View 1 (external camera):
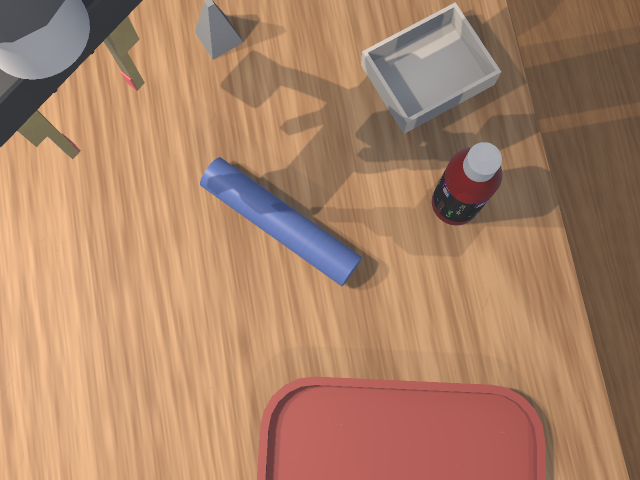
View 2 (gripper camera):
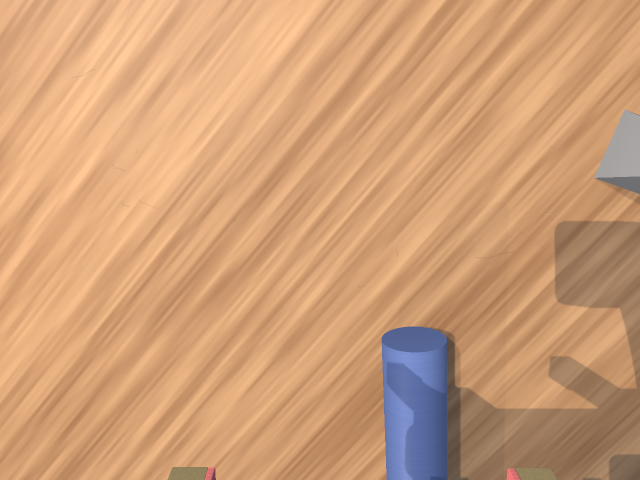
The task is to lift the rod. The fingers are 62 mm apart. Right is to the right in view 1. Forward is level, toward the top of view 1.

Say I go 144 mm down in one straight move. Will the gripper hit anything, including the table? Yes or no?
No
